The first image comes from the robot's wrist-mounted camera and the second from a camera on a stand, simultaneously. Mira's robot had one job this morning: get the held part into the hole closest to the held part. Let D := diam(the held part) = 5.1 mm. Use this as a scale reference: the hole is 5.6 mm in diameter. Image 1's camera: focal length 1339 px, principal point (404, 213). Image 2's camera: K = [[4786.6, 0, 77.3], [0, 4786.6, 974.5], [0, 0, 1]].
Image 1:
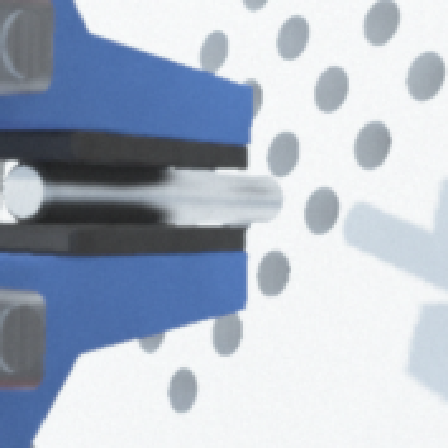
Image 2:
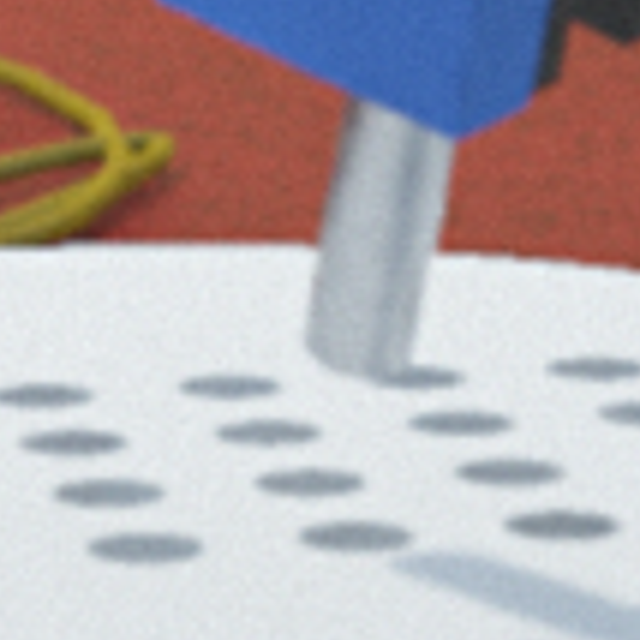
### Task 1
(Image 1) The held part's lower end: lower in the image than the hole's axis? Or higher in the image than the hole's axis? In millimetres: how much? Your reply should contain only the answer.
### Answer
Lower, 0.1 mm
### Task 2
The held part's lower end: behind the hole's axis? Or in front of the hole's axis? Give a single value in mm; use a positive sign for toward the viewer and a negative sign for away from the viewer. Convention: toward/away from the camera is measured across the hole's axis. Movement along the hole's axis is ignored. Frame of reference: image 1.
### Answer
-0.1
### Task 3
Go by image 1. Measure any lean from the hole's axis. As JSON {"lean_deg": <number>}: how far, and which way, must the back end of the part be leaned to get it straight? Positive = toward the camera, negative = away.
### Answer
{"lean_deg": -17.5}
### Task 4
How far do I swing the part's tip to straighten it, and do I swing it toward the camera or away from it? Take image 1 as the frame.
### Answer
17.5°, toward the camera
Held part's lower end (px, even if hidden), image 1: (265, 198)
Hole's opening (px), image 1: (321, 210)
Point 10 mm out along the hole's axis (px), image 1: (255, 196)
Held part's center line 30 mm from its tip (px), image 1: (86, 193)
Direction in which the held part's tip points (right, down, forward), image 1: [0.42, 0.01, 0.91]
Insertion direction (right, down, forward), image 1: [0.65, 0.15, 0.75]
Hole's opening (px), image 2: (356, 536)
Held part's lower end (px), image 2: (355, 356)
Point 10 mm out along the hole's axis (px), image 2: (359, 321)
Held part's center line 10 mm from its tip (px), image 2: (392, 158)
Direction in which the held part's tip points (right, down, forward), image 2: [-0.13, 0.79, 0.60]
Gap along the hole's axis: 8.4 mm
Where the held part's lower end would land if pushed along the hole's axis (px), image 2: (353, 536)
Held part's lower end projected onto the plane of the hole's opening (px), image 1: (320, 211)
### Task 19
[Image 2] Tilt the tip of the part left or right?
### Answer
Right
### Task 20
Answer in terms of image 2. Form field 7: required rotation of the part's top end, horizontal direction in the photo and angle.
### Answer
Left, 8.7°
